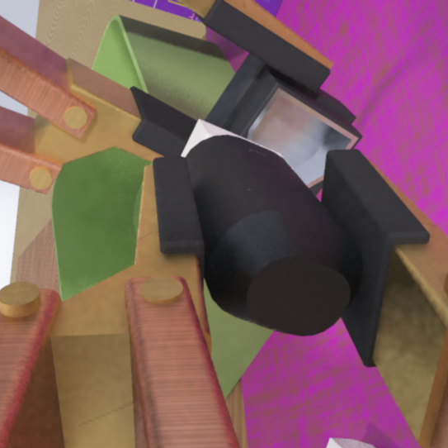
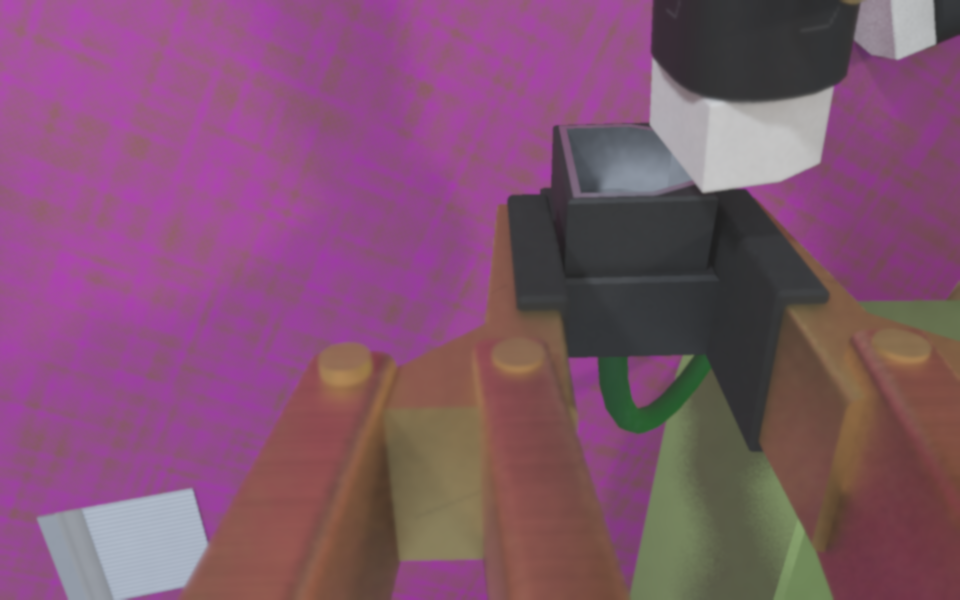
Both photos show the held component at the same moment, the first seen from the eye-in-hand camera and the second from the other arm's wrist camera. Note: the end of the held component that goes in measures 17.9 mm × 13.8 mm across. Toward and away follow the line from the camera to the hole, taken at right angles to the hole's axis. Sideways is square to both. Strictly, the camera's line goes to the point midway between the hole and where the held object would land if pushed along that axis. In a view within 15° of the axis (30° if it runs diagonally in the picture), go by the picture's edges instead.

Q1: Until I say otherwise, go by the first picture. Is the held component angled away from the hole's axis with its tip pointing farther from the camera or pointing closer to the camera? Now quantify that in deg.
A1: 1° farther

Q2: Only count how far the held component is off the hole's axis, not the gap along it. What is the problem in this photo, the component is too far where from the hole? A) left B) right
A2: A

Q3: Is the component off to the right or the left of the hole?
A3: It's off to the left.

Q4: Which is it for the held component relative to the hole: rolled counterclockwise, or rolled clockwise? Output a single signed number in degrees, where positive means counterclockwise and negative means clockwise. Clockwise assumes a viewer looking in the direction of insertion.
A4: +7

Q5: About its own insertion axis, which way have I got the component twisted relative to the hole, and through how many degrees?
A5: Counterclockwise, through 7 degrees.
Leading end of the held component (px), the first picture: (223, 167)
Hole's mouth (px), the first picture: (294, 147)
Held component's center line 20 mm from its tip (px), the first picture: (246, 207)
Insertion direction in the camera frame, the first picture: [-0.02, -0.49, 0.87]
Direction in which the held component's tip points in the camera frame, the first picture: [-0.07, -0.45, 0.89]
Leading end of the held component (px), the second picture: (733, 149)
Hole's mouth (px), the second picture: (628, 157)
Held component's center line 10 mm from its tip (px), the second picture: (743, 61)
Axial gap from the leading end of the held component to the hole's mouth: 6.9 mm
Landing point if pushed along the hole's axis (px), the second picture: (723, 203)
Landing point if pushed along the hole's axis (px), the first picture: (218, 154)
